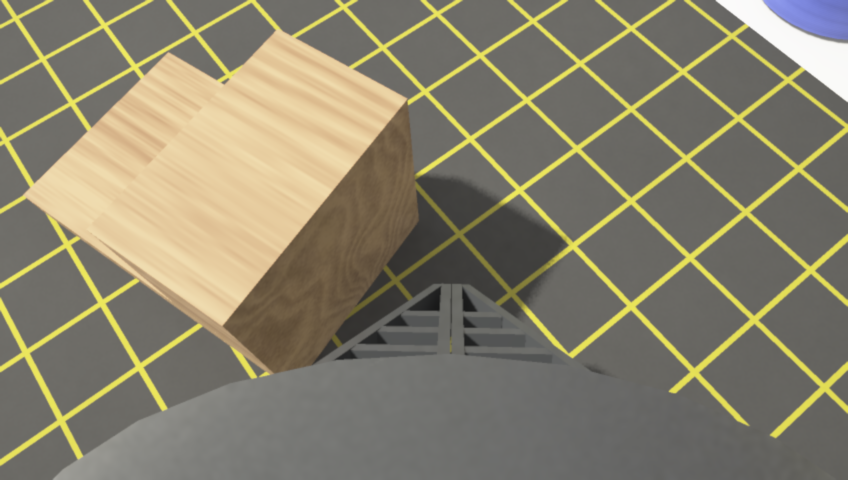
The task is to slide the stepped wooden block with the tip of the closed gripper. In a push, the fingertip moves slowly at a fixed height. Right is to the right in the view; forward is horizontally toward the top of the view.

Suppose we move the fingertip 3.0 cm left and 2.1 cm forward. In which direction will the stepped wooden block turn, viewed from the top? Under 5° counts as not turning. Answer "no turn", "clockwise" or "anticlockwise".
no turn

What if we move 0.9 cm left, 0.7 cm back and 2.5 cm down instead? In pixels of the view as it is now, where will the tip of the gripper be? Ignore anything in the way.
(406, 382)

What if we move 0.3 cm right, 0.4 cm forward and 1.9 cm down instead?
(465, 320)
